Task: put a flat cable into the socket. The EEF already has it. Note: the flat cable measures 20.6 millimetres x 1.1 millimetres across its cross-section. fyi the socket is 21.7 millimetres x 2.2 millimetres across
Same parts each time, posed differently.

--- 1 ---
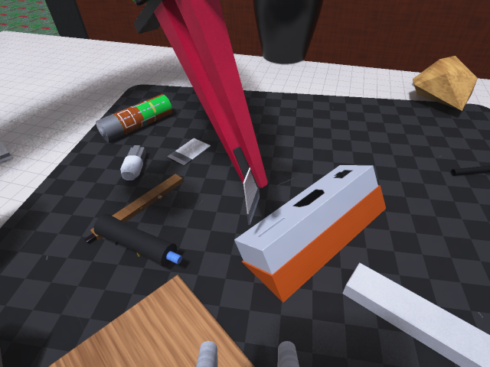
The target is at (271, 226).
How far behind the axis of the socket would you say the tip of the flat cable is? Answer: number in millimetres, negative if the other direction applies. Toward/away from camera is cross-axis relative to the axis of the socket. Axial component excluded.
-4
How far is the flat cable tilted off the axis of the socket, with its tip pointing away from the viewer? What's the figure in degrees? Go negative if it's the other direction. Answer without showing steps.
31
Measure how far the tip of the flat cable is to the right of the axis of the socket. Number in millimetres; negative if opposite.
-6

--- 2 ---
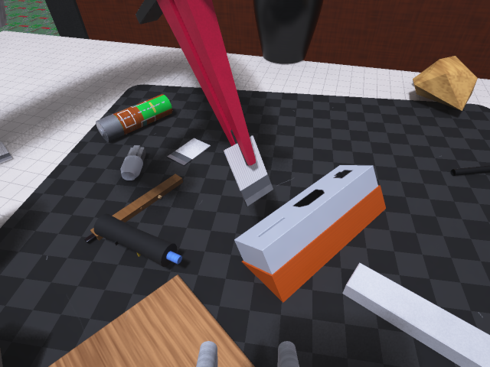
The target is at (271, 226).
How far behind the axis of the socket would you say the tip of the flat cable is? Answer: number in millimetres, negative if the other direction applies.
0
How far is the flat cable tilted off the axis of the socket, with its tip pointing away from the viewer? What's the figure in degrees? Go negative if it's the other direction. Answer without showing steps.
0
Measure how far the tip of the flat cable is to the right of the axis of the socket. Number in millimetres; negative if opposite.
0

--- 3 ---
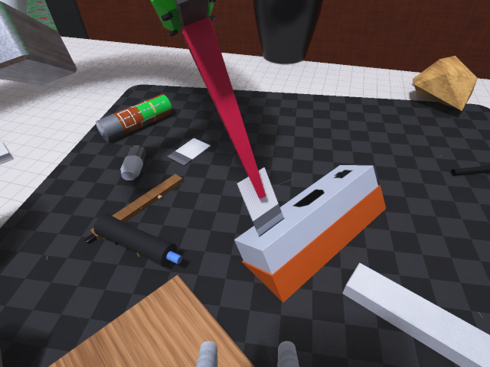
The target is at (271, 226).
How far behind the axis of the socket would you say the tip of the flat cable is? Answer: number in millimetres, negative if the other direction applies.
0
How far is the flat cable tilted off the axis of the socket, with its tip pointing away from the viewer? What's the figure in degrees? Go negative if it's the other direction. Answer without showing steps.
0
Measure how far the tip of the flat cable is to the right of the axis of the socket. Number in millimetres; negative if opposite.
0

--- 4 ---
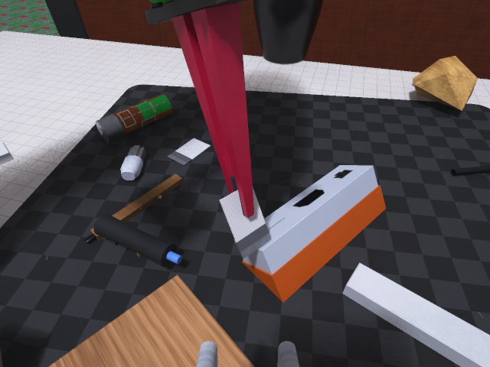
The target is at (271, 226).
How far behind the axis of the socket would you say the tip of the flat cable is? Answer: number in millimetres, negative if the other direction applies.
-20
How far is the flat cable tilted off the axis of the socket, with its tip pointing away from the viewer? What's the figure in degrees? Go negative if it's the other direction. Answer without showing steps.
-2
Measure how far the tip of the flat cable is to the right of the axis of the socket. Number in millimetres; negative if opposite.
-12

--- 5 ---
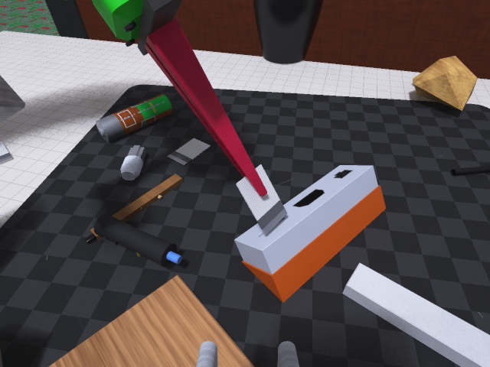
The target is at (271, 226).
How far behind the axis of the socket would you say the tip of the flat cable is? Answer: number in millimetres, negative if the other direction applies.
-5
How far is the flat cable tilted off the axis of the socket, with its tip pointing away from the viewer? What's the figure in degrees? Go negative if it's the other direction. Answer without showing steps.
-1
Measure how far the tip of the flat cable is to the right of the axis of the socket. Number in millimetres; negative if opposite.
3

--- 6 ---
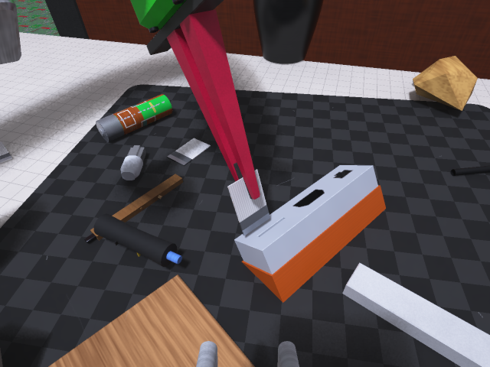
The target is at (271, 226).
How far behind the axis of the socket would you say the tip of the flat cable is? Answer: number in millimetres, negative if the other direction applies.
1
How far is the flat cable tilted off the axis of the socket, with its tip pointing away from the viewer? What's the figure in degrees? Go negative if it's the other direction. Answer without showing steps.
12
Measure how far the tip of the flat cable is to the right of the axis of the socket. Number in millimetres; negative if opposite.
-8

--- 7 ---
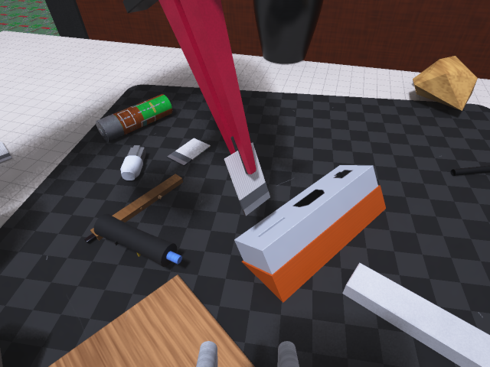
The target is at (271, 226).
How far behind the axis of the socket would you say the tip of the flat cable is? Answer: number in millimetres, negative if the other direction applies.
-6
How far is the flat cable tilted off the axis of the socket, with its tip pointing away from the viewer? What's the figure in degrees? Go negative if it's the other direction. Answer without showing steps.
5
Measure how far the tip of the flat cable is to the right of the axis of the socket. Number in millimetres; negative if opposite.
-3

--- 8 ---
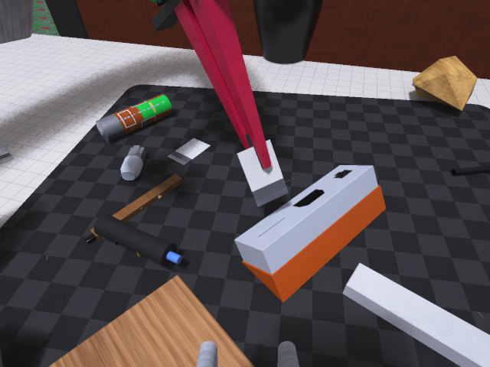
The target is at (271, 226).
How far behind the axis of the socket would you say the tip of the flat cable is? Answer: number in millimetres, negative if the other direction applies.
4
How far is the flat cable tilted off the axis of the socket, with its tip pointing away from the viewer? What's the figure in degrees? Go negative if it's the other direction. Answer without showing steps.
0
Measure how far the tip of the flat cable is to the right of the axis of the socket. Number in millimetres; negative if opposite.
7
